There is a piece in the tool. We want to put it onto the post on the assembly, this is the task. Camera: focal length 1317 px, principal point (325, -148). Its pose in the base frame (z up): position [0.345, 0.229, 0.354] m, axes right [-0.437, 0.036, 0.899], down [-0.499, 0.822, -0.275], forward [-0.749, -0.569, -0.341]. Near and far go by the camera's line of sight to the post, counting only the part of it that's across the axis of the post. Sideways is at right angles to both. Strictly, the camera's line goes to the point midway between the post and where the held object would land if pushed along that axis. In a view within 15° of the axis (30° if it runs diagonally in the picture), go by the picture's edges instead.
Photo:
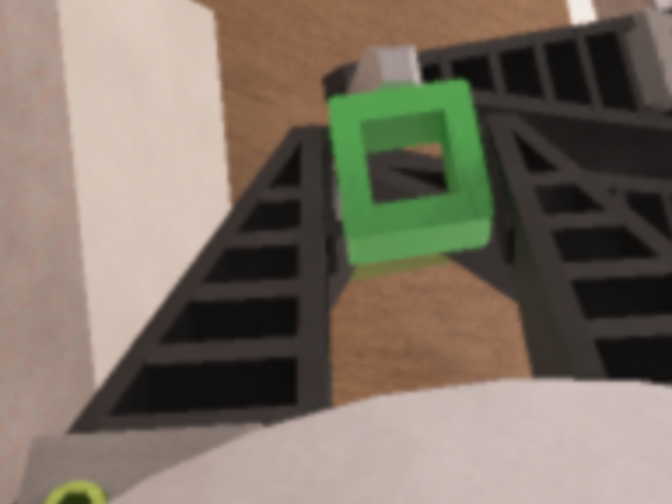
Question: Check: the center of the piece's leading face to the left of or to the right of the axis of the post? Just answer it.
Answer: right
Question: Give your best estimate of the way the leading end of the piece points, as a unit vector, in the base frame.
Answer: [-0.91, -0.04, -0.41]
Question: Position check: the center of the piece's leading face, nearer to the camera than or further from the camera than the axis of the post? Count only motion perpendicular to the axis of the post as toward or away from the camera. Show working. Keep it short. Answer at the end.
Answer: Leading end at (407, 187), post at (395, 65)
Gap along the axis ≈ 1.9 mm
Pushed straight on, it lands at (403, 193)
Its miss has a component of 108.4 px nearer to the camera
Scale that way ≈ 7.09 px/mm
Offset = 108.4 / 7.09 = 15.3 mm
Answer: nearer
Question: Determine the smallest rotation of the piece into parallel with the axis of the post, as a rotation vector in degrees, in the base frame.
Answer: [1, -11, -2]
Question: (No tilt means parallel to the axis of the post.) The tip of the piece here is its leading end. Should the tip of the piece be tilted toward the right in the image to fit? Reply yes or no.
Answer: no
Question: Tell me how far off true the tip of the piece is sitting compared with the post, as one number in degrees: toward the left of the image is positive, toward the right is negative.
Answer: -8°
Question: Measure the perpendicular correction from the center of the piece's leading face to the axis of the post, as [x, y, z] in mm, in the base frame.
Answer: [-0.1, -17.4, 0.1]
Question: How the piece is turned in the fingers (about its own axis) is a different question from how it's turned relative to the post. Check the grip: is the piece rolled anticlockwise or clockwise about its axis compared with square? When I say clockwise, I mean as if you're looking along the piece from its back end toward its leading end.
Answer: anticlockwise
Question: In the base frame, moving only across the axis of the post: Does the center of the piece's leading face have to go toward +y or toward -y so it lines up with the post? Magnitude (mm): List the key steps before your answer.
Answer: Move to the right ≈ -8.3 mm, along [-0.50, 0.48, 0.72]
Move further from the camera ≈ 15.3 mm, along [-0.28, -0.87, 0.40]
y: -8.3 × 0.48 + 15.3 × -0.87 = -17.3 mm
Answer: -y, 17.3 mm
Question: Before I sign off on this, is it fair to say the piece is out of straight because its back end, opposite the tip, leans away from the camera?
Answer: No
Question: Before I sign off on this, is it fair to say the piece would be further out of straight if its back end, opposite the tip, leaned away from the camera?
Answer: No
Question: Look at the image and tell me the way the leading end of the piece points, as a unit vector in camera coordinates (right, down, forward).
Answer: [0.03, 0.53, 0.85]
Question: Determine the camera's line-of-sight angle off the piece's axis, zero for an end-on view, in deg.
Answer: 18°
